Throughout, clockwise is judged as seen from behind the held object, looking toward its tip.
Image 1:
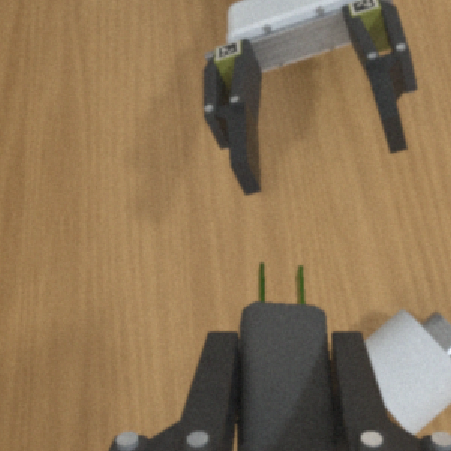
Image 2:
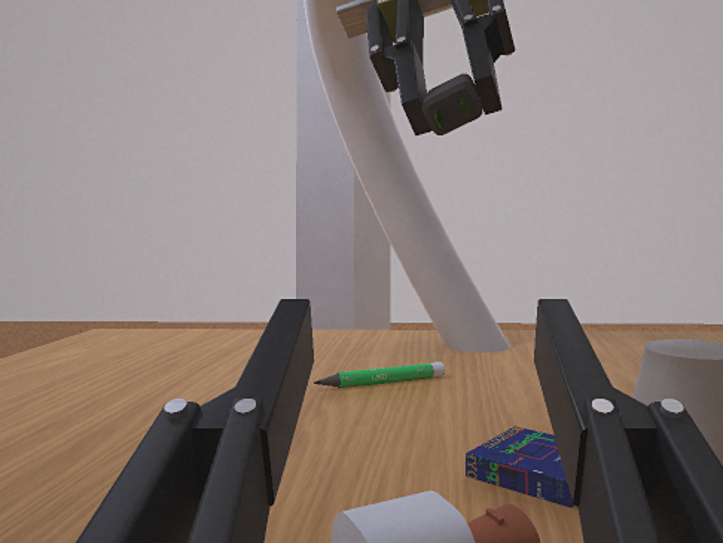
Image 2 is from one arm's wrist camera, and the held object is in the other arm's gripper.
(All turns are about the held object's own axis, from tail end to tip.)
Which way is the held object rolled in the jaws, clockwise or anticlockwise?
clockwise
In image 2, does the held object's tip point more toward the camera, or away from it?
toward
